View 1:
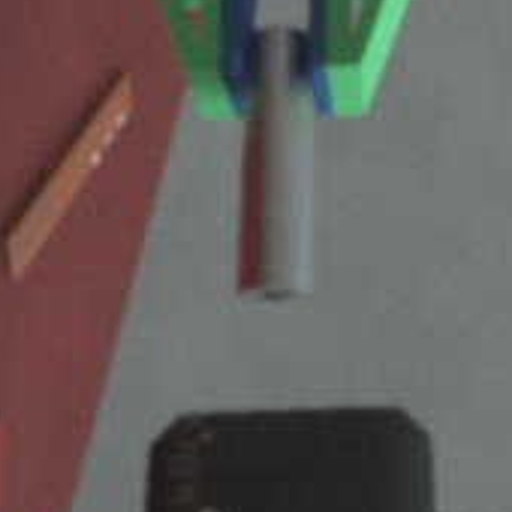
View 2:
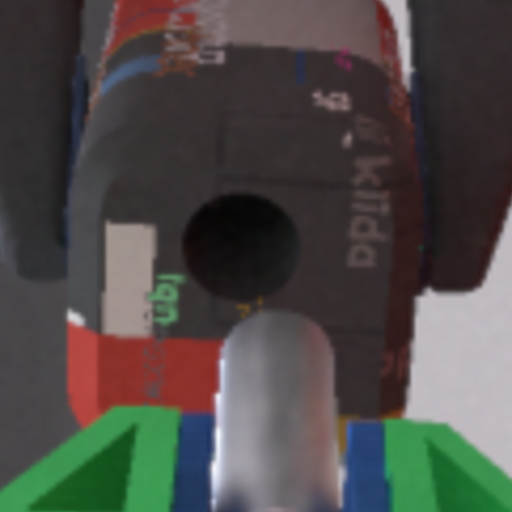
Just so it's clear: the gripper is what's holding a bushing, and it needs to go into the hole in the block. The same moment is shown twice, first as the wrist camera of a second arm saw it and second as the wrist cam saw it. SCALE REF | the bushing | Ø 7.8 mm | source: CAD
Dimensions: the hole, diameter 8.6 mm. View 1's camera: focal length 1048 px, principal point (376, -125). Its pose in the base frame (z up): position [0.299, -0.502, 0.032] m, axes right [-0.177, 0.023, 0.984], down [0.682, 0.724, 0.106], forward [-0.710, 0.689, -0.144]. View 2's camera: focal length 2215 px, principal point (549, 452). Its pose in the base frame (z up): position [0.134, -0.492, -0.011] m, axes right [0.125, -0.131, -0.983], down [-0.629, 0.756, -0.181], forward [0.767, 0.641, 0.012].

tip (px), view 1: (273, 295)
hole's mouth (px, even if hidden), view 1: (297, 415)
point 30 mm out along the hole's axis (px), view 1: (300, 112)
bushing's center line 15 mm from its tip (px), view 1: (276, 153)
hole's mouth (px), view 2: (241, 247)
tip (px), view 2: (277, 361)
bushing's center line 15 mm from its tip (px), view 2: (276, 459)
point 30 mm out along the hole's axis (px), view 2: (232, 429)
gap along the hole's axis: 11.6 mm
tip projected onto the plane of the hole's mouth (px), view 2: (278, 296)
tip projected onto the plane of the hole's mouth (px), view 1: (271, 420)
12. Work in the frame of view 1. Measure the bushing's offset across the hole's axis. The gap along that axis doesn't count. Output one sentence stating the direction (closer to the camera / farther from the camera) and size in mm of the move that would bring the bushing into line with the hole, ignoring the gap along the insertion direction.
Move it 3.9 mm closer to the camera.
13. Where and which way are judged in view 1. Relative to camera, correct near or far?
Near
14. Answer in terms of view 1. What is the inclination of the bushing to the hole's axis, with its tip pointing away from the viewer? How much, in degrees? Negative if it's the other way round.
0
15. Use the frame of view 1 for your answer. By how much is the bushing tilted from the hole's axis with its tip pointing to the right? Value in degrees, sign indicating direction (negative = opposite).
0
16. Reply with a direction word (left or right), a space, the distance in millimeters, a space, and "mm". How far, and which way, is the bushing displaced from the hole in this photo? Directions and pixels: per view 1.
left 2.5 mm
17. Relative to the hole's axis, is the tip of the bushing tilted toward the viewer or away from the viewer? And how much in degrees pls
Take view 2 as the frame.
0 degrees
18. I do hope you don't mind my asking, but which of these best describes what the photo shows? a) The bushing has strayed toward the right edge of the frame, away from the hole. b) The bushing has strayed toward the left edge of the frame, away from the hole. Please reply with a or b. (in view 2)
a
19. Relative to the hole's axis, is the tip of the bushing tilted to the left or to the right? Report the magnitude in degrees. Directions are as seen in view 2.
0 degrees
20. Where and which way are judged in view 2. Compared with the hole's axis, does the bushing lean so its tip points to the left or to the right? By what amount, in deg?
0 degrees
